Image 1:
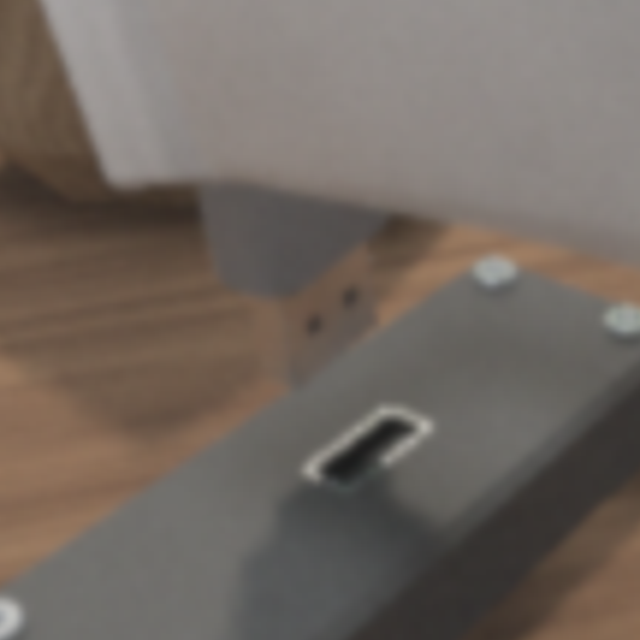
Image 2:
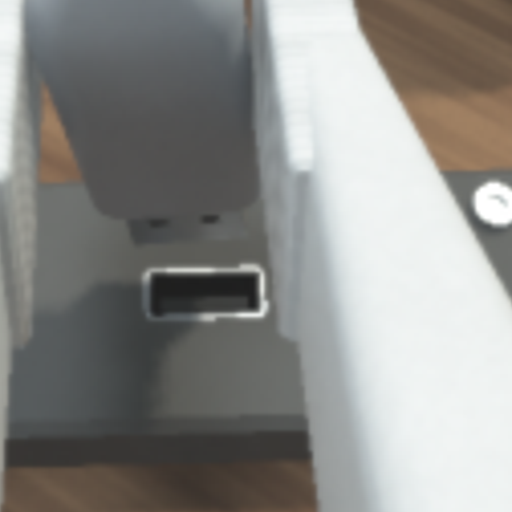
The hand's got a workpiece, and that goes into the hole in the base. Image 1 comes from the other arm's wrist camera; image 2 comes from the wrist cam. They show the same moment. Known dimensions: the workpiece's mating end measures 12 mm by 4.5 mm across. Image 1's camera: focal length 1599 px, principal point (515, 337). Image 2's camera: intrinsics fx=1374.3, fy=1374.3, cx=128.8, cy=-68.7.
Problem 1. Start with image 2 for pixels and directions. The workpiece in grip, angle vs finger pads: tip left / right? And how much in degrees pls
6 degrees right
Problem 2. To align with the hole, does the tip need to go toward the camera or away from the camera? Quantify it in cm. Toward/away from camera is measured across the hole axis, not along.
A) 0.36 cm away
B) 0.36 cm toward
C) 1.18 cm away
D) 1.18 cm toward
B
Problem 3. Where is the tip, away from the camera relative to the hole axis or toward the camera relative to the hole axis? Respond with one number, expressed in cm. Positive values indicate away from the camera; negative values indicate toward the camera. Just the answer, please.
0.36
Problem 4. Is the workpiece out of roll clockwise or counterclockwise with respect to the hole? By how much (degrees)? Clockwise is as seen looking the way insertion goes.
0 degrees
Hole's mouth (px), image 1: (369, 447)
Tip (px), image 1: (322, 351)
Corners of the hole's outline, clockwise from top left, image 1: (308, 470), (389, 409), (427, 426), (347, 488)
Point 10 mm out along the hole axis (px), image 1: (364, 363)
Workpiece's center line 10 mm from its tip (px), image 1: (307, 265)
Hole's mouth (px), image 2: (204, 293)
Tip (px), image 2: (189, 222)
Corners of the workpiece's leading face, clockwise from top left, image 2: (132, 206), (244, 198), (247, 238), (133, 246)
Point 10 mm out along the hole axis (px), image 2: (206, 258)
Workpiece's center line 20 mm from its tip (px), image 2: (167, 138)
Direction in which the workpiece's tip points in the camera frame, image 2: [0.14, 0.57, 0.81]
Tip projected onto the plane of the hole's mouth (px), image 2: (188, 260)
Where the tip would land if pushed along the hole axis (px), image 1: (328, 442)
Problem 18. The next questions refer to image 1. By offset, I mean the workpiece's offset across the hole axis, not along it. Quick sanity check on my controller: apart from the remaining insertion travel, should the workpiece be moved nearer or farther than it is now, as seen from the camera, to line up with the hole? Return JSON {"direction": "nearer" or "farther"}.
{"direction": "nearer"}
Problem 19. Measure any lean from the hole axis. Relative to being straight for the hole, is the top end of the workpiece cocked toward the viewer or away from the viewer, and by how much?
Toward the viewer, 5°
